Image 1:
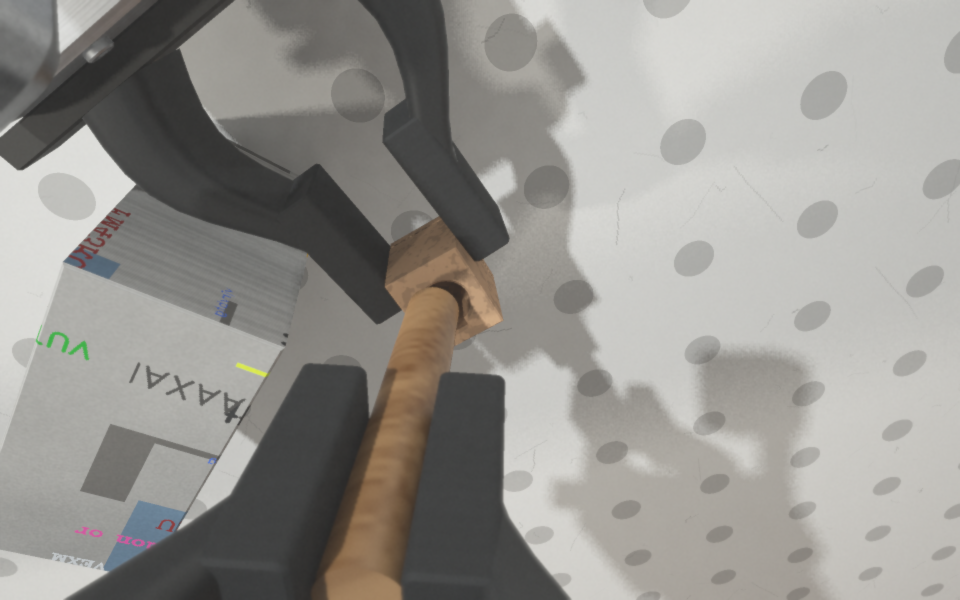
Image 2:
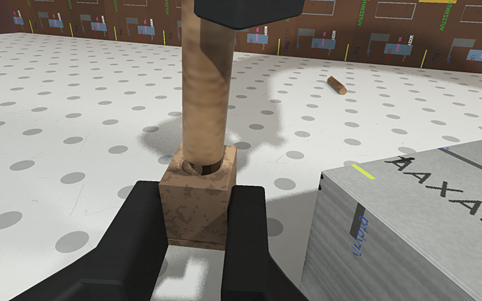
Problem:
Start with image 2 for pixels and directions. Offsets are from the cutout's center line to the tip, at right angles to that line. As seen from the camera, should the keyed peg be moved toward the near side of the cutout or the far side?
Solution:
far
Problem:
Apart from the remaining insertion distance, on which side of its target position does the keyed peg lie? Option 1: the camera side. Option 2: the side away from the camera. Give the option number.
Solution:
1
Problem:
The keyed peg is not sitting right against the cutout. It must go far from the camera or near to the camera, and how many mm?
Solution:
Far from the camera, by 3.2 mm.
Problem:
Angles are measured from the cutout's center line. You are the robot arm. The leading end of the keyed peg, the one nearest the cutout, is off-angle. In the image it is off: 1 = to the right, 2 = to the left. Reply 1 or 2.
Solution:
2
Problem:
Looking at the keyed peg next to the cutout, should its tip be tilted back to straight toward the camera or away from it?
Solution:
Its tip should be tilted back toward the camera.
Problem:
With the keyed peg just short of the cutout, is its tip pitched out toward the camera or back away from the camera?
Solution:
Back away from the camera
